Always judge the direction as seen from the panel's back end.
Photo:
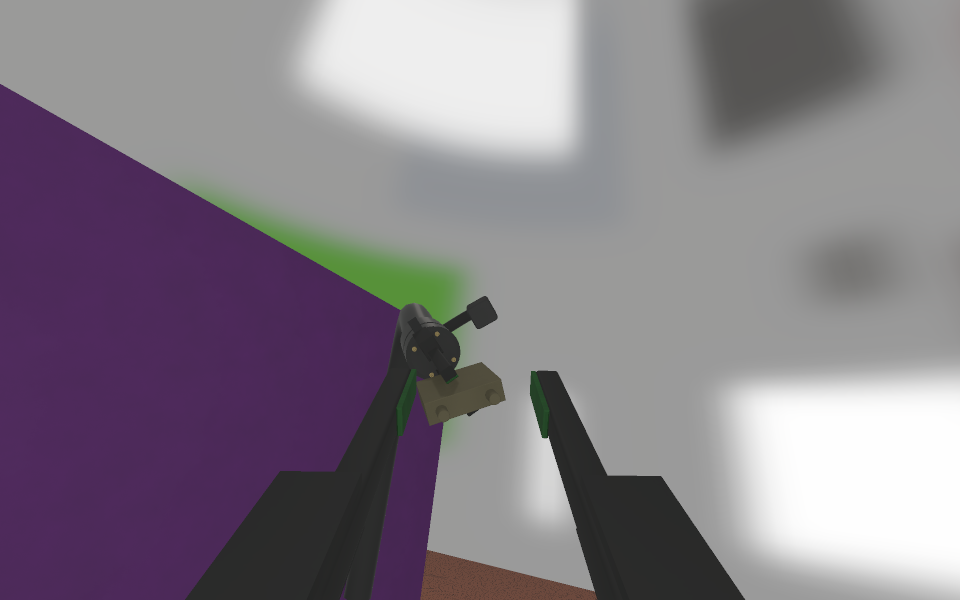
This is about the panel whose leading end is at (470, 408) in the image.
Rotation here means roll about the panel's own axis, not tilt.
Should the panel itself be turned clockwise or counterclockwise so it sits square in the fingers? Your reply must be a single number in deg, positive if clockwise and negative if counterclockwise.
18
